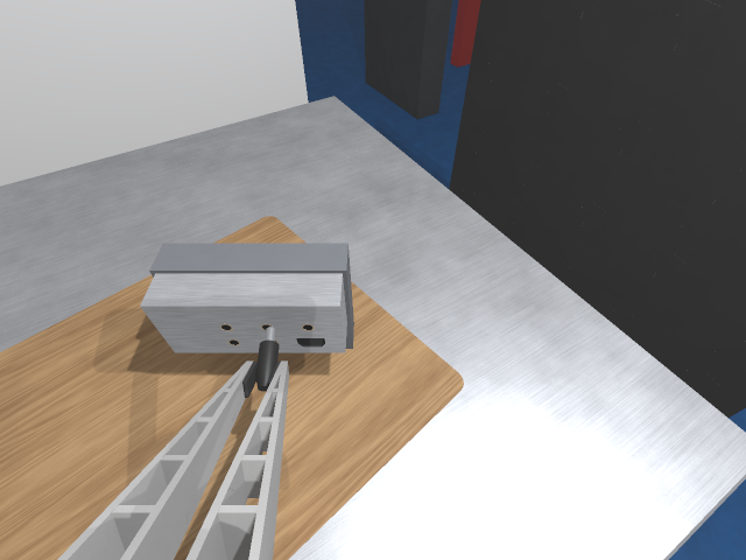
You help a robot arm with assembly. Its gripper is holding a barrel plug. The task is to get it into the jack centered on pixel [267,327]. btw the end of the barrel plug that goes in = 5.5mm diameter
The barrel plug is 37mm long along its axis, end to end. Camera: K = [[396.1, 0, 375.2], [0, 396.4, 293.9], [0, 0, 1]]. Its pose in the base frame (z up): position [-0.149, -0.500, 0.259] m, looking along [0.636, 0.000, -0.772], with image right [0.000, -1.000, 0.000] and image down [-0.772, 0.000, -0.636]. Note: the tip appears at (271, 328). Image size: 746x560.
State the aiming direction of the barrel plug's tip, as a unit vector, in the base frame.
[1.00, 0.07, 0.05]

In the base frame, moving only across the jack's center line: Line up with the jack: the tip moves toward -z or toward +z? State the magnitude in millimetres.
-z, 5.2 mm

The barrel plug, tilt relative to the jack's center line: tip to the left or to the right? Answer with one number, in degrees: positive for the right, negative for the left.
-4

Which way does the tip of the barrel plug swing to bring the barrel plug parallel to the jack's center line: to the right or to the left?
Right

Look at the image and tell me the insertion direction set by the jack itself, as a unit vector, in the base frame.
[1.00, 0.00, 0.00]

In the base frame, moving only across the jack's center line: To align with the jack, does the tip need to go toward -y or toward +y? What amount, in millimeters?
+y, 4.1 mm

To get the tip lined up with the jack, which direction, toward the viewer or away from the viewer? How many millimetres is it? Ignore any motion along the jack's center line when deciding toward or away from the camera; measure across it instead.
Away, 6.2 mm

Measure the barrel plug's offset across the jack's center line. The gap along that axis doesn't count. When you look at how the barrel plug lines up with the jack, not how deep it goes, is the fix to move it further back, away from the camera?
Yes

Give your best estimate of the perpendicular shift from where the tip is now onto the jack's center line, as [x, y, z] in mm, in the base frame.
[0.0, 4.1, -5.2]

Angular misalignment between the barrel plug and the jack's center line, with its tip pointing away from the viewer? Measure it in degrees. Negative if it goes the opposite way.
-2
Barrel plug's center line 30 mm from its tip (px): (266, 376)
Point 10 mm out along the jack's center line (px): (264, 341)
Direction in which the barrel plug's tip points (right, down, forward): [-0.07, -0.80, 0.59]

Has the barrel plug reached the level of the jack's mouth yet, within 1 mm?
No
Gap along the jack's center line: 4.1 mm
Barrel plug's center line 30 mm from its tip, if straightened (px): (261, 374)
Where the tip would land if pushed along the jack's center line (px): (272, 322)
